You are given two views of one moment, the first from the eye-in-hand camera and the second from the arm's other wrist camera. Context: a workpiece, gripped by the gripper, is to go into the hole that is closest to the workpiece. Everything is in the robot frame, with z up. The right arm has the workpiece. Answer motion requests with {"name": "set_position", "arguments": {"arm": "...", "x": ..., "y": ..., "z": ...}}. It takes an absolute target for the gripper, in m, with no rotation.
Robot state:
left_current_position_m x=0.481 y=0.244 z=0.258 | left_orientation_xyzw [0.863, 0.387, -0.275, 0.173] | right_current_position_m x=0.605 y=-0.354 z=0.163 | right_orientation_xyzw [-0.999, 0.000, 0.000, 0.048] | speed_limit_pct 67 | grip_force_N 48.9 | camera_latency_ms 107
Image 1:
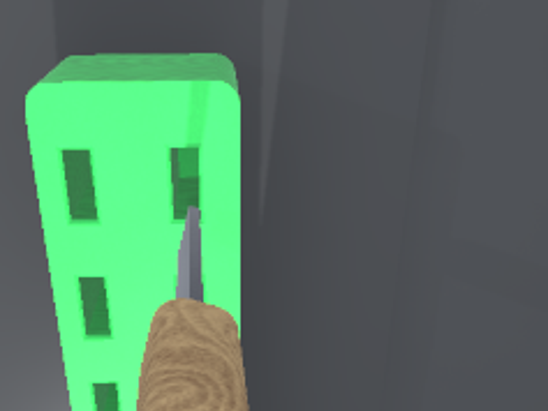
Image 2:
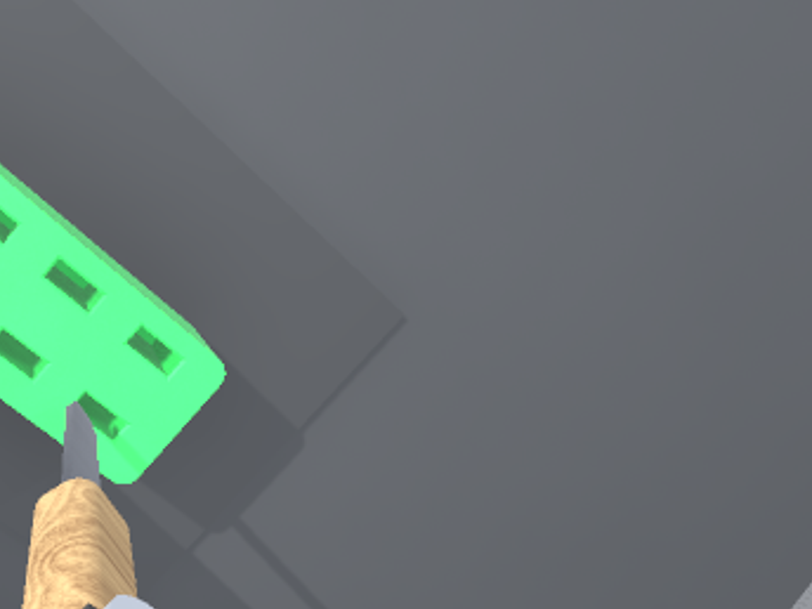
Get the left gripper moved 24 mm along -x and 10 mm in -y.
{"name": "set_position", "arguments": {"arm": "left", "x": 0.457, "y": 0.234, "z": 0.258}}

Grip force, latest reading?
48.9 N
